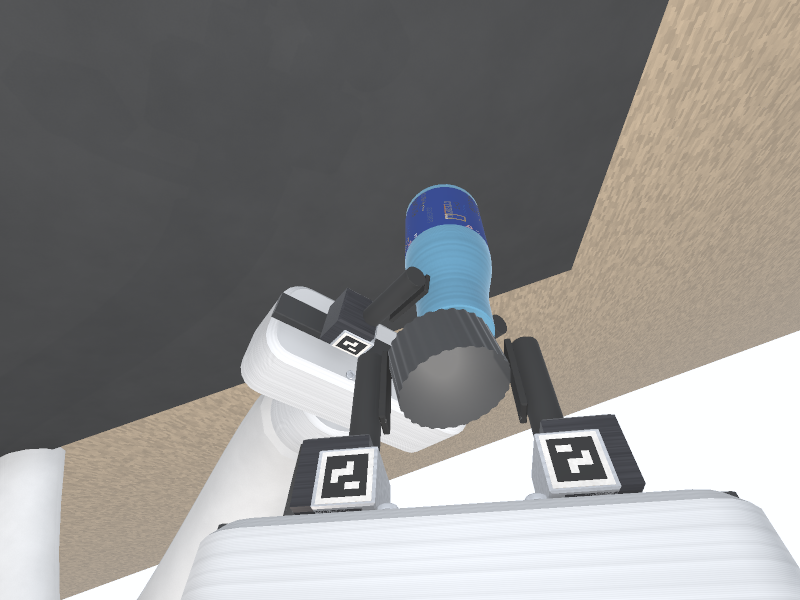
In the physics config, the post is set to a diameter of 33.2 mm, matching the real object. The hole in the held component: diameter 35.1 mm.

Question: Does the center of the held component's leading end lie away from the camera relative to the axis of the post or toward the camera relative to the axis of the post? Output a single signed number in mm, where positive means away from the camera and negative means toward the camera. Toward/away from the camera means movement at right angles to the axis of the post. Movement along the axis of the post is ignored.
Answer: -10.5
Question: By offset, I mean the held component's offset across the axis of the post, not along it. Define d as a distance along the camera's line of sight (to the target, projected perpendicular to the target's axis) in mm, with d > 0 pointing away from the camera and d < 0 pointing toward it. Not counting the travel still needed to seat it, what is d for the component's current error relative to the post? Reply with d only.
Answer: -10.5
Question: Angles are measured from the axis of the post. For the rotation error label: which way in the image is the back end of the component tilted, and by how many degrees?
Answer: Right, 12.8°
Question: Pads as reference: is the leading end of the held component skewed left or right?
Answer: left
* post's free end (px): (456, 335)
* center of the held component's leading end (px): (439, 350)
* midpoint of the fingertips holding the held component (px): (446, 353)
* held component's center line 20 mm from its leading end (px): (455, 389)
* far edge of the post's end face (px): (458, 360)
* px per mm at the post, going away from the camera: 1.7
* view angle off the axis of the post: 43.9°
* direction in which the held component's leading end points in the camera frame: [-0.20, -0.58, 0.79]
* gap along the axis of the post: 18.5 mm
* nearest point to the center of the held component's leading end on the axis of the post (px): (460, 367)
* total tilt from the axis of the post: 12.9°
